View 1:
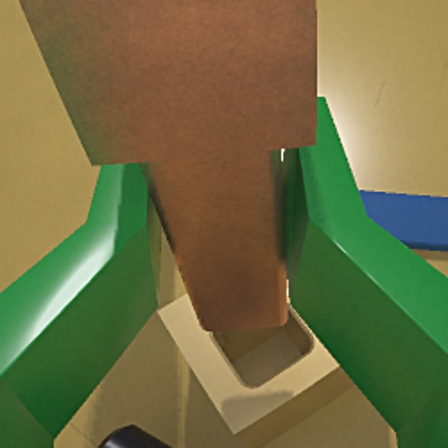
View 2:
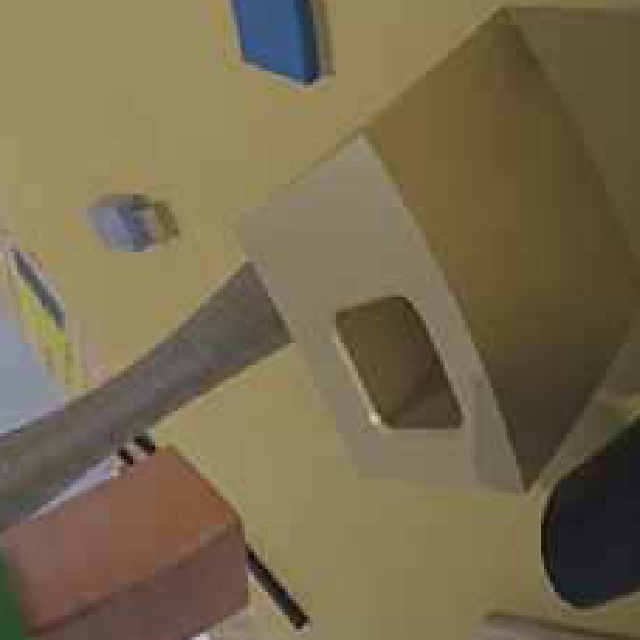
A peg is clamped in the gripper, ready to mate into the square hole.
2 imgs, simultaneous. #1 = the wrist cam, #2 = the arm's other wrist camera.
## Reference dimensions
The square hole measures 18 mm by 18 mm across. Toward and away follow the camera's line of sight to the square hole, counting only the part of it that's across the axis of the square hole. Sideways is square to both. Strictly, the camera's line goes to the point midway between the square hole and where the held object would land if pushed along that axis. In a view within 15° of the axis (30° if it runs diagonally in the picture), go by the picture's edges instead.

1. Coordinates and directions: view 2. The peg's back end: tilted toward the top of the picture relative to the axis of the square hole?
Yes

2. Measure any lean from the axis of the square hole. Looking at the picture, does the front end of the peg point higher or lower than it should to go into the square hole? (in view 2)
lower

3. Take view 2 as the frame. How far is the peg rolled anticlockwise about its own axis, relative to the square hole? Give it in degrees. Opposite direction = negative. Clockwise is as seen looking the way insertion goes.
-29

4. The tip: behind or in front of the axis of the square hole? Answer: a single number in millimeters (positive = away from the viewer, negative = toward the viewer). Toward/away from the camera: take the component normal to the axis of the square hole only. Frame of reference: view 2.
0

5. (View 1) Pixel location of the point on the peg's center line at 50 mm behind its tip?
[208, 116]

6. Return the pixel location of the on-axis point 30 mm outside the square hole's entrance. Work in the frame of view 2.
[211, 525]

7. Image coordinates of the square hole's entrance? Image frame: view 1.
[261, 337]

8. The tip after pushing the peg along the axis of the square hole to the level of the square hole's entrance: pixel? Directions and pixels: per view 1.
[259, 335]

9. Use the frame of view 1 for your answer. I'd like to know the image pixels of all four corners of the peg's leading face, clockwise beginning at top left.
[199, 255], [281, 248], [288, 325], [199, 332]

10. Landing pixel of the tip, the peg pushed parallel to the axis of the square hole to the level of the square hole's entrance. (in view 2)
[390, 372]

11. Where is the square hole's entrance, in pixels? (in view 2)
[393, 371]

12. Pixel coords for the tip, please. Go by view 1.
[242, 290]

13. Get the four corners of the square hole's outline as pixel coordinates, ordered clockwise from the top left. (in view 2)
[324, 318], [406, 295], [465, 433], [378, 432]

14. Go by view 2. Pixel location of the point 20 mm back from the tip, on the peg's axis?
[48, 613]

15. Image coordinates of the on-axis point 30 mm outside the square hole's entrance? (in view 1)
[243, 291]

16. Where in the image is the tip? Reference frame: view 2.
[210, 524]
